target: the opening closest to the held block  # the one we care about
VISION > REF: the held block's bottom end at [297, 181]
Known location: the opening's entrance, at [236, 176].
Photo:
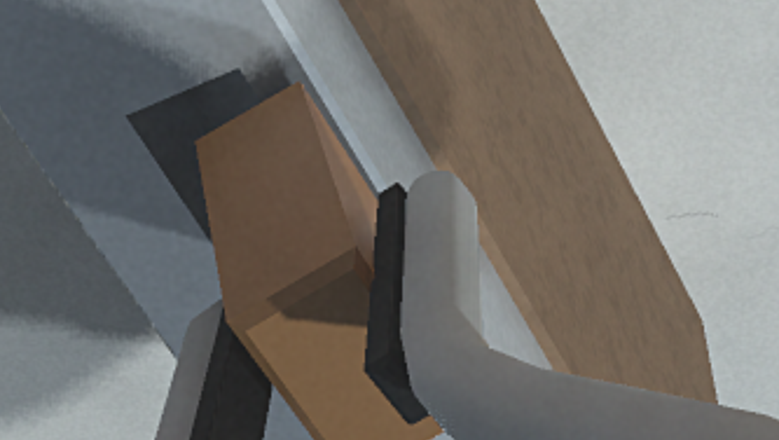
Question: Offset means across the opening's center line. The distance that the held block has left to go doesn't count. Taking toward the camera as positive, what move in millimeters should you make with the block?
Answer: -2 mm

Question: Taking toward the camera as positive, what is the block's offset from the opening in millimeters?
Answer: 2 mm
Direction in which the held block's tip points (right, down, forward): [-0.21, -0.35, 0.91]
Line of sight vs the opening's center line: 36°

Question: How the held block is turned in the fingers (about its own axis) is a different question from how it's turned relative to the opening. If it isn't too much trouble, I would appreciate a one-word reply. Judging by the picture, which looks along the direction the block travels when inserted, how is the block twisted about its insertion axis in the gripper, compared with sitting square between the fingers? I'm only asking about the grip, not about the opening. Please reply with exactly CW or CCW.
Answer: CW
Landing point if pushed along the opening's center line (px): [299, 169]

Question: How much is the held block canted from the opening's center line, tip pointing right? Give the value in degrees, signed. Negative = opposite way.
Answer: -14

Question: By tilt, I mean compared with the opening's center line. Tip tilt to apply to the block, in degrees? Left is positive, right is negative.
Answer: -14°
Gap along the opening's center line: 2 mm

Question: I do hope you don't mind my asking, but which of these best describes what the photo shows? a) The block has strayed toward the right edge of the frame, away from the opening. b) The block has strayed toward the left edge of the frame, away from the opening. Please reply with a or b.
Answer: a

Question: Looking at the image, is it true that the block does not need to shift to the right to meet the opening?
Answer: Yes

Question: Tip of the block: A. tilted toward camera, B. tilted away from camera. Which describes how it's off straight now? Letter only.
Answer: B
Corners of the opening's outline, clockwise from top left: [125, 115], [239, 67], [343, 234], [233, 276]
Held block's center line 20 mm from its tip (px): [341, 333]

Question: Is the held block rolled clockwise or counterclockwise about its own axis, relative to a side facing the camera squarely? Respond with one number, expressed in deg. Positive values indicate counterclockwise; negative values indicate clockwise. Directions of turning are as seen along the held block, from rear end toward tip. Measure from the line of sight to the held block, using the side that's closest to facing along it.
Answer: 15
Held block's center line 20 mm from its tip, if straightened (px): [258, 355]
